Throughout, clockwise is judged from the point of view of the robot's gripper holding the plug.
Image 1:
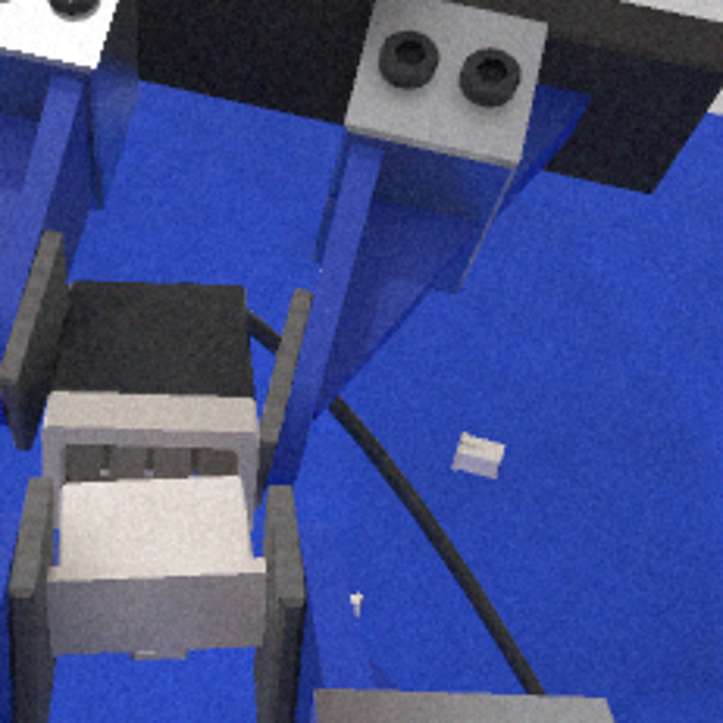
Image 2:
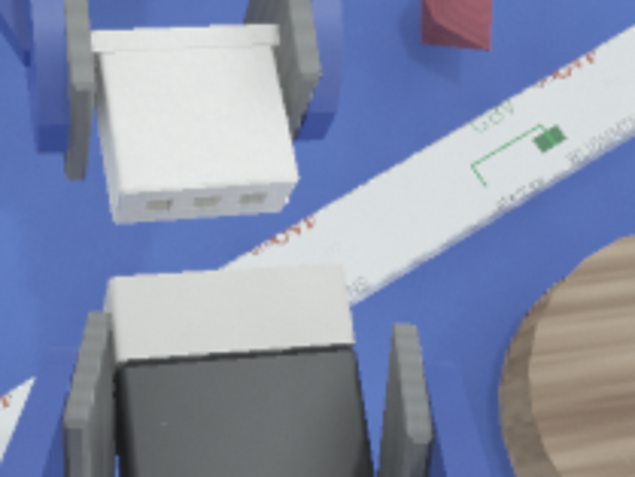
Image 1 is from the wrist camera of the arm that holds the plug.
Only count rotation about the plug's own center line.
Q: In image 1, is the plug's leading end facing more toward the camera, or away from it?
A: Away
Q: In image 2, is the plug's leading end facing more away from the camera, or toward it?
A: Toward
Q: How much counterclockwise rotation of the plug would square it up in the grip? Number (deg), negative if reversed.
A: -3.6
